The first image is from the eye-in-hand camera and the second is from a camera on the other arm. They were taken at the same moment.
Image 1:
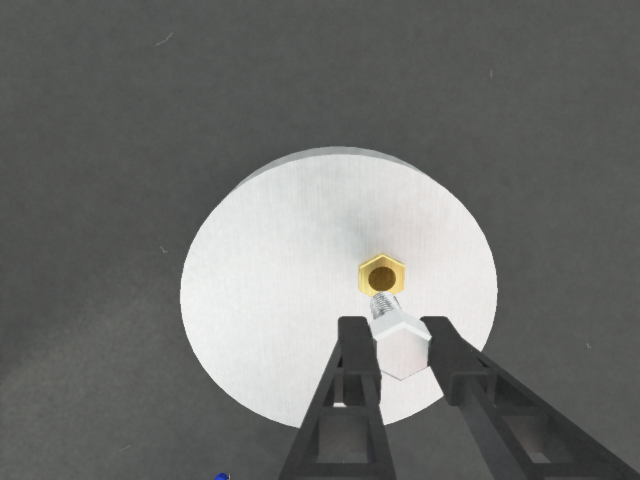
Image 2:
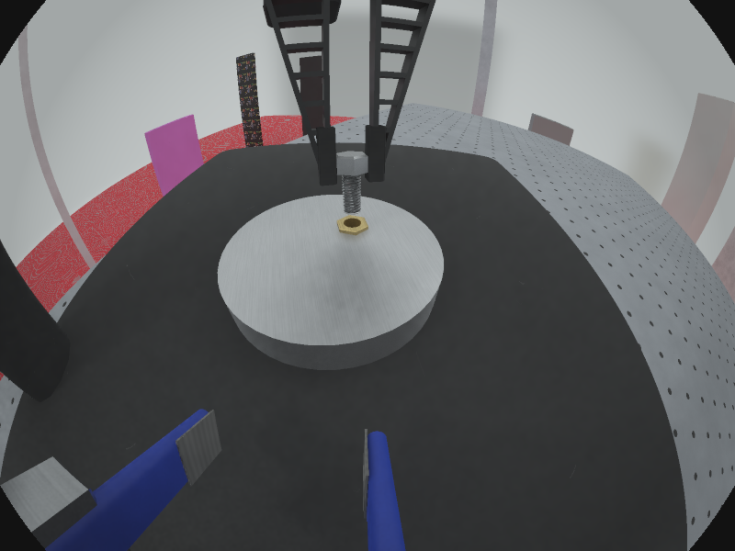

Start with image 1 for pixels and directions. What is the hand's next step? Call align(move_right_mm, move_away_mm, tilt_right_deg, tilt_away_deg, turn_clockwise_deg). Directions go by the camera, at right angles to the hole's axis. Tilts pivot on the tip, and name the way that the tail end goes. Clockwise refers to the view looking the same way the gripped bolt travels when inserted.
align(2.3, -3.7, -2, 6, 0)
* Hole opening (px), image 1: (382, 279)
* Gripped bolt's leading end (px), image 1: (383, 303)
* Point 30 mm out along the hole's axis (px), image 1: (397, 324)
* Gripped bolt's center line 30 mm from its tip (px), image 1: (400, 349)
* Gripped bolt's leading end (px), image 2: (352, 211)
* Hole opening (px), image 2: (352, 222)
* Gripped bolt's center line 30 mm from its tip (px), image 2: (350, 158)
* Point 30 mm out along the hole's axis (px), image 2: (352, 175)
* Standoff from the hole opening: 10.4 mm
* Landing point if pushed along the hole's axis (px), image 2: (352, 226)
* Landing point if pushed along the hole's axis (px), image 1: (379, 289)
